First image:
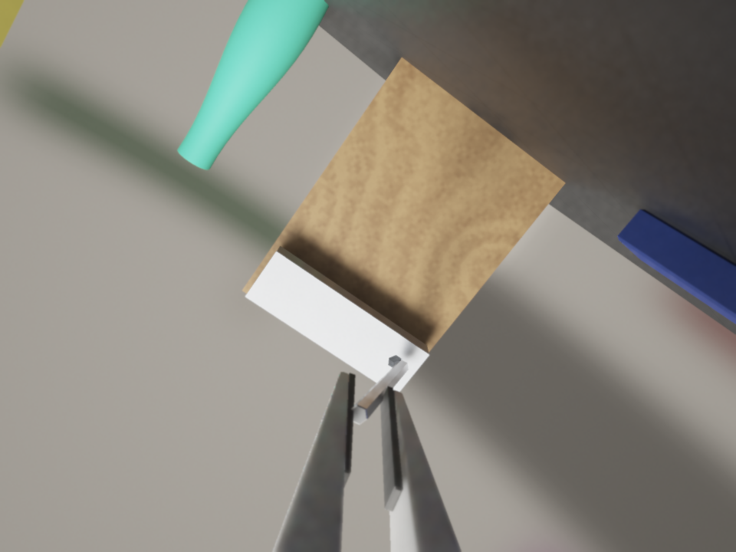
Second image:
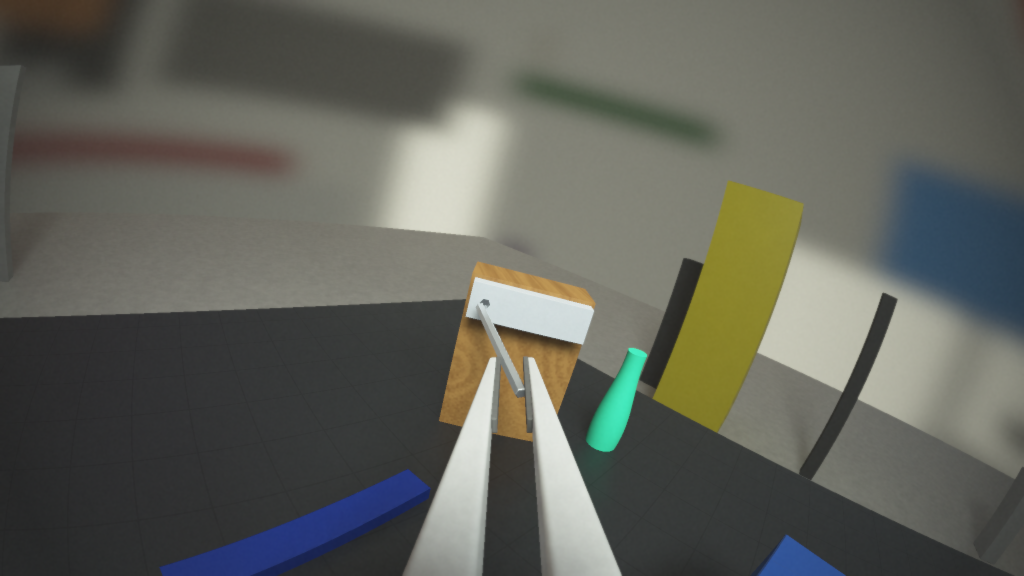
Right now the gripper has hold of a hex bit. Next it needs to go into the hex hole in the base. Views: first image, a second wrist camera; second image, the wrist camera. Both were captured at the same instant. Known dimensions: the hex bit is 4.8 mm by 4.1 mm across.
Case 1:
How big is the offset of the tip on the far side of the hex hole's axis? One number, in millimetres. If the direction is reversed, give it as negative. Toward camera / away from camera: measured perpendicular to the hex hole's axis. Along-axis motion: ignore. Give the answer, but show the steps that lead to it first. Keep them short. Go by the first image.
The first image: tip at (402,366), hex hole at (395,362)
The second image: tip at (480,306), hex hole at (484,303)
Let g be the gap along the axis, d the offset away from the first image's camera, and s the offset to the right in the first image
s ≈ 2.3 mm
In the first image it looks 1.8 mm out along the axis: 0.42 g + 0.91 d - 0.01 s = 1.8
In the second image it looks 2.0 mm out along the axis: 0.3 g - 0.74 d + 0.61 s = 2.0
Solving: g = 3.2 mm, d = 0.5 mm
=> 0.5
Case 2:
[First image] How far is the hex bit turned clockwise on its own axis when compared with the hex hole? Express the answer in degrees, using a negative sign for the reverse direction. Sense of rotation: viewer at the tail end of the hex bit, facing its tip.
-15
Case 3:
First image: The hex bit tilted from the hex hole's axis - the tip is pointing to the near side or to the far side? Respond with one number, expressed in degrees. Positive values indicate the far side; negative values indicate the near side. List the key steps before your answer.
Tip at (402,366)
50 mm back along its center line: (374,397)
If it were straight, that would be at (411,447)
The difference has a component of 48.1 px to the near side
At about 3.38 px/mm, that's 48.1 / 3.38 = 14.2 mm
Its tail end leans asin(14.2 / 50) = 16° that way, so its tip points to the far side
=> 16
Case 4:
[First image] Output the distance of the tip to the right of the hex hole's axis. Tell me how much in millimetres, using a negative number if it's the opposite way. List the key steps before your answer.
Tip at (402,366), hex hole at (395,362)
Gap along the axis ≈ 3.2 mm
Pushed straight in, it lands at (401,362)
Its miss has a component of 6.6 px right
Scale that way ≈ 2.85 px/mm
Offset = 6.6 / 2.85 = 2.3 mm
=> 2.3
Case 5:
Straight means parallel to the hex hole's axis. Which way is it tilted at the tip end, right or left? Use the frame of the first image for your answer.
right
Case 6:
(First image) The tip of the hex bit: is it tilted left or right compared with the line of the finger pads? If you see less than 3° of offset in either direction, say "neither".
right
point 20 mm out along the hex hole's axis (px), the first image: (397,388)
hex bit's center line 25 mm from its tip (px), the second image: (491,331)
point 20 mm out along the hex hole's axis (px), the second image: (482,316)
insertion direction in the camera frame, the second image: [0.00, -0.25, 0.97]
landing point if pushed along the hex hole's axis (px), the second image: (480,304)
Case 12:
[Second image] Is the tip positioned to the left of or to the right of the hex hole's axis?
left
